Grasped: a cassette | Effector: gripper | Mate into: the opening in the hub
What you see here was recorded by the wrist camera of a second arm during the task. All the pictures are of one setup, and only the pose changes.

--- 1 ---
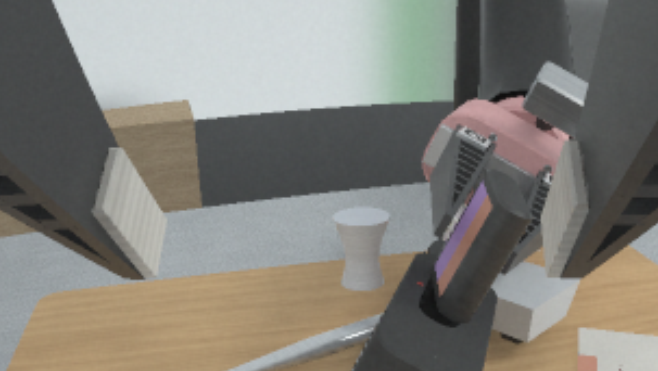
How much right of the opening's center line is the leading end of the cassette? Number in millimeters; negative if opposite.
0.9

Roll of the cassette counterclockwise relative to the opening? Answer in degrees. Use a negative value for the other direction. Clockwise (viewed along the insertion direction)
16.6

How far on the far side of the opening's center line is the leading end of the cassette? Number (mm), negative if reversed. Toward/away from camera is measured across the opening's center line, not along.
2.7

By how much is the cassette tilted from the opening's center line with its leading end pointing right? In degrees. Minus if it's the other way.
0.5

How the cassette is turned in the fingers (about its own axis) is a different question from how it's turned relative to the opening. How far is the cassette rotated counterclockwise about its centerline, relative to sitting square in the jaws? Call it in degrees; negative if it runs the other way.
19.1

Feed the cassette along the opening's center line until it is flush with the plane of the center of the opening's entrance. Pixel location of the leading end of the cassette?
(448, 296)

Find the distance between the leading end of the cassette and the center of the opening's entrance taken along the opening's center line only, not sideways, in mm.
0.2

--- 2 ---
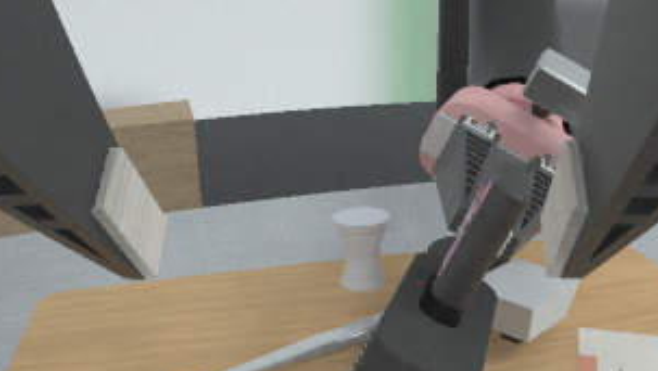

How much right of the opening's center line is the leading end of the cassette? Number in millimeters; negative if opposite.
0.0

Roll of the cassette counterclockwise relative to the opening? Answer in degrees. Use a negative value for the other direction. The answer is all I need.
0.0

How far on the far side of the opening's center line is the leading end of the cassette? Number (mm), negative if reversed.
0.0

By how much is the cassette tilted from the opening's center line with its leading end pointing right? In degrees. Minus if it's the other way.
0.0

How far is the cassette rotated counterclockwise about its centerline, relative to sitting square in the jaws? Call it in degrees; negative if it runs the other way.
0.0

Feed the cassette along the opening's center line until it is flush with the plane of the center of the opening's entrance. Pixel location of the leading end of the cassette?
(445, 297)

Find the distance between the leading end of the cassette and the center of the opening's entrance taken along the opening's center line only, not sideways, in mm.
6.6

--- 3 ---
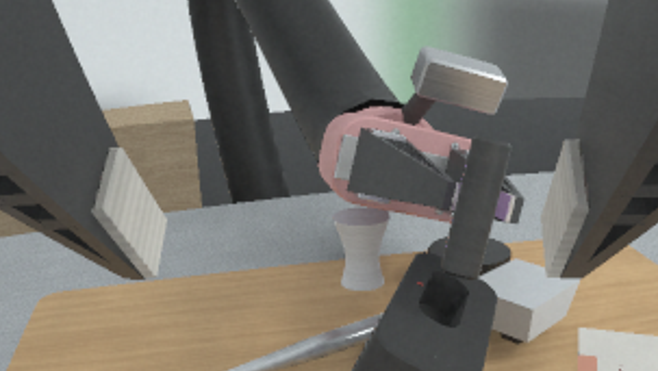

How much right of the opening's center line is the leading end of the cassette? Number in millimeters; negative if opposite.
-1.1

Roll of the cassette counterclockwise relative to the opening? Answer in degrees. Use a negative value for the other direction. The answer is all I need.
2.1

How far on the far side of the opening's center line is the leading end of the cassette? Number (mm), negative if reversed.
-2.9

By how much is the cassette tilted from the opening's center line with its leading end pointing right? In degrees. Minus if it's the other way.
16.2

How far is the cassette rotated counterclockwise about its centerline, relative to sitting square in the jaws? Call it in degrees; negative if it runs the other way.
-19.6

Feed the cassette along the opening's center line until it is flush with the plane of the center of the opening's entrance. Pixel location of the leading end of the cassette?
(441, 299)

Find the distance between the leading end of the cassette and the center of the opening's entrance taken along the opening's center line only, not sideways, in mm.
16.5

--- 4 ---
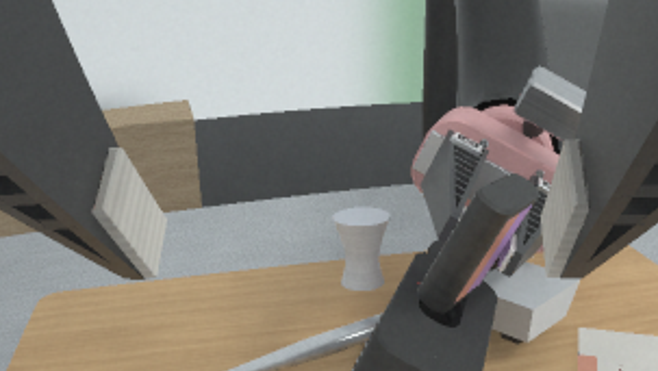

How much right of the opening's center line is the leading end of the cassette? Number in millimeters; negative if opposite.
-0.6

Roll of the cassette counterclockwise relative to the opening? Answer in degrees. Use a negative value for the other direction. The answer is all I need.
-17.4

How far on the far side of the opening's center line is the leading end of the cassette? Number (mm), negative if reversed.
0.5

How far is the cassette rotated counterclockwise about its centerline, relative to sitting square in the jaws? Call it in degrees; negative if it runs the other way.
-17.6

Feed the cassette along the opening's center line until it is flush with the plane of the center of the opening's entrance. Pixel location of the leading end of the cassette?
(443, 296)

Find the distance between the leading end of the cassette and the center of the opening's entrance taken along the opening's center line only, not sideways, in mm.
3.5
